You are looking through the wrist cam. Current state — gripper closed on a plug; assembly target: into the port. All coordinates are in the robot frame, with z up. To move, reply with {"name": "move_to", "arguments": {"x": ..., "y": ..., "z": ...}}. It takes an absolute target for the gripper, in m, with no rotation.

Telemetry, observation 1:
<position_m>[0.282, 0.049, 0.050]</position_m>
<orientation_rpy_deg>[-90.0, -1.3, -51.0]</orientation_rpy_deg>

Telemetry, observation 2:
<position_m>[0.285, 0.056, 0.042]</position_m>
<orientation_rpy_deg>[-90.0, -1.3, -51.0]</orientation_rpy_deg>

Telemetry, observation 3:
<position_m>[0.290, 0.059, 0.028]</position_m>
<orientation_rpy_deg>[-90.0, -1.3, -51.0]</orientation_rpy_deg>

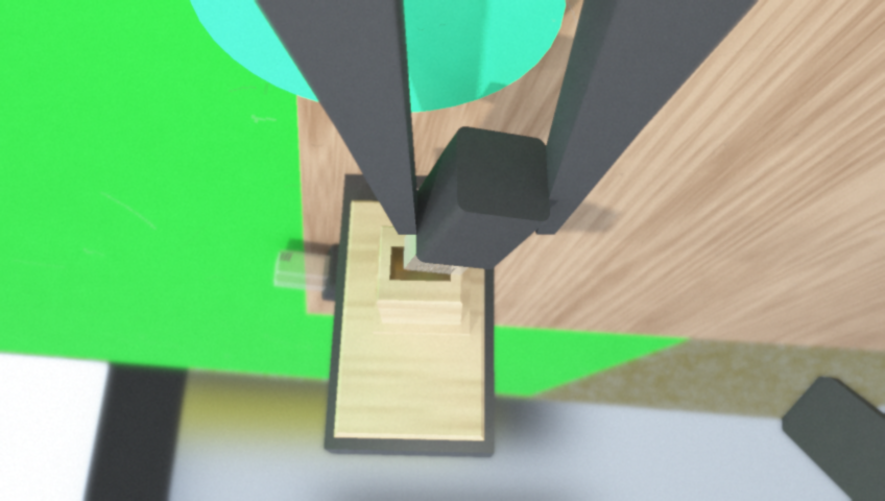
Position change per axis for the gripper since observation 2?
[0.005, 0.003, -0.014]
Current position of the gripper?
[0.290, 0.059, 0.028]
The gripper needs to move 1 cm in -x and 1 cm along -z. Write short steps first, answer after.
Now at [0.290, 0.059, 0.028]
Move by [-0.010, 0.000, -0.010]
x: 0.290 - 0.010 = 0.280
y: 0.059 + 0.000 = 0.059
z: 0.028 - 0.010 = 0.018
Final answer: {"name": "move_to", "arguments": {"x": 0.280, "y": 0.059, "z": 0.018}}
